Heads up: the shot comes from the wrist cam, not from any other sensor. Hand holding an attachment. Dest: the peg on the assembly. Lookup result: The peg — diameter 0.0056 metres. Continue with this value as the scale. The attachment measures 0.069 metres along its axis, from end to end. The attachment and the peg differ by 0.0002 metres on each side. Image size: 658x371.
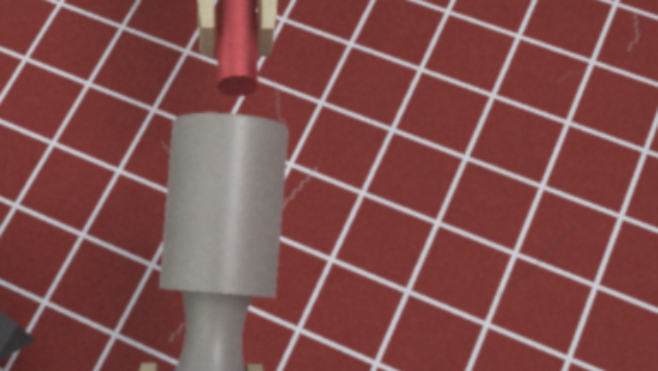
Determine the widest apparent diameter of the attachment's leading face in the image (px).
116 px
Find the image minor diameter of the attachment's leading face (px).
22 px
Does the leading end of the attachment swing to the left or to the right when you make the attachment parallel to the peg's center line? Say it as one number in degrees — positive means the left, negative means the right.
5
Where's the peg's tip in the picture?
[237, 86]
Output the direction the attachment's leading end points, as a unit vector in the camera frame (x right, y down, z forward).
[0.08, -1.00, 0.02]
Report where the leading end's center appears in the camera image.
[230, 124]
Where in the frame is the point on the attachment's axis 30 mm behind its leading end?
[212, 346]
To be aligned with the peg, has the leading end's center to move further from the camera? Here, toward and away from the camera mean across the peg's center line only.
no
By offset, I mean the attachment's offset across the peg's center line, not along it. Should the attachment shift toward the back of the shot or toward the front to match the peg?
Toward the front
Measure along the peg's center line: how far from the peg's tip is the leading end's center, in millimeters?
5.3 mm
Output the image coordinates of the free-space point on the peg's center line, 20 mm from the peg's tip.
[238, 222]
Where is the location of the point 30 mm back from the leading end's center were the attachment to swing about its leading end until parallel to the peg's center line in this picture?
[231, 339]
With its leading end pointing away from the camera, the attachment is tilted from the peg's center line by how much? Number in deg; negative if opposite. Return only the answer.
-18
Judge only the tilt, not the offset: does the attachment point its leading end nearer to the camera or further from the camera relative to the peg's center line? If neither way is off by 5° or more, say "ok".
nearer
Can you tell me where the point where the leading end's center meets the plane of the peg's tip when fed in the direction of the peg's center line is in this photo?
[230, 90]
